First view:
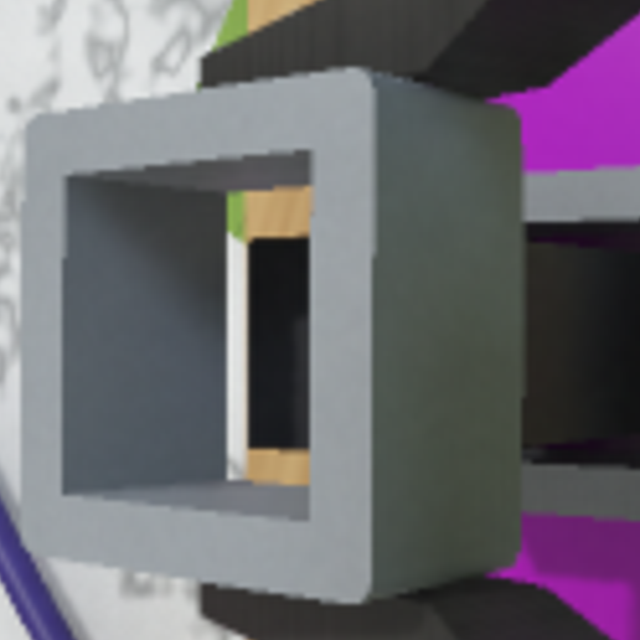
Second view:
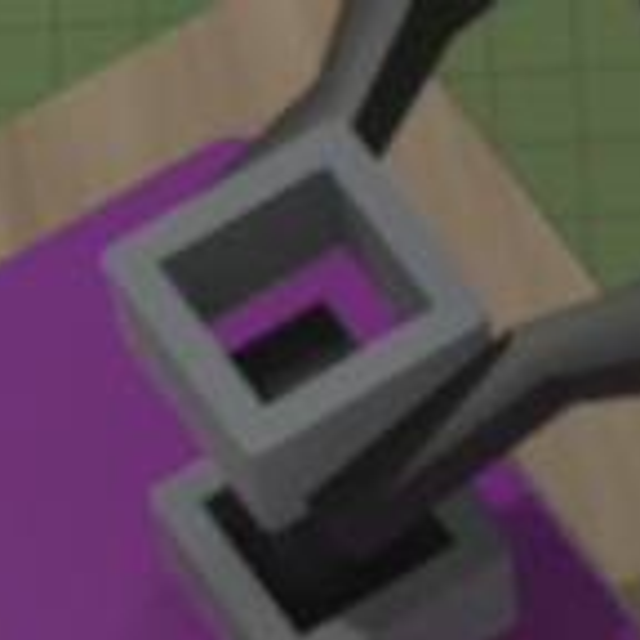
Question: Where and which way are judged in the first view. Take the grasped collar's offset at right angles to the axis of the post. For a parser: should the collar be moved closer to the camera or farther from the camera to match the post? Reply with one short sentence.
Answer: It should be moved farther from the camera.
